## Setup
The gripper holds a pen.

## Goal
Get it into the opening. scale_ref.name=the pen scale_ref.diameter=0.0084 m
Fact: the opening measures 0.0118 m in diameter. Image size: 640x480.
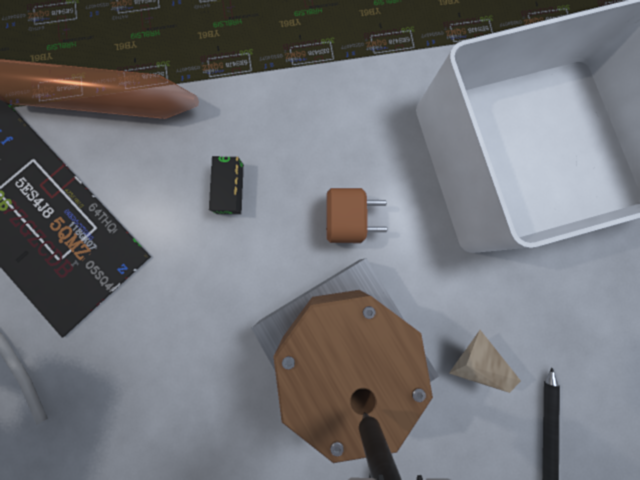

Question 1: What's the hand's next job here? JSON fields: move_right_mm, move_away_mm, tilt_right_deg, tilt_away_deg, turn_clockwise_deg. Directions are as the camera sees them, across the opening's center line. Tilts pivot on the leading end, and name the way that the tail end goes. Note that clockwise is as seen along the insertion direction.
{"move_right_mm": 0.9, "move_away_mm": 0.8, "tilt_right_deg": 0, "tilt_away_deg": 0, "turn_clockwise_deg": 0}
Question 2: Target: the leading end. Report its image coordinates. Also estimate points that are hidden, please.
(364, 413)
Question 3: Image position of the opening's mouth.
(363, 402)
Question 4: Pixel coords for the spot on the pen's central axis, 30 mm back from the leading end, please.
(381, 465)
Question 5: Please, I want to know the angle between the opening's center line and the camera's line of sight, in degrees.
27°
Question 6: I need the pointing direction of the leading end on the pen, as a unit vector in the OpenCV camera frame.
[-0.01, 0.10, 0.99]
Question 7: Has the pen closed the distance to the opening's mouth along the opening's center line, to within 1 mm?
No
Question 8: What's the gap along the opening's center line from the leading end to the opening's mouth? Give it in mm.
10 mm
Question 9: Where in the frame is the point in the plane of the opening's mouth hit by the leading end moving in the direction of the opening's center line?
(360, 401)
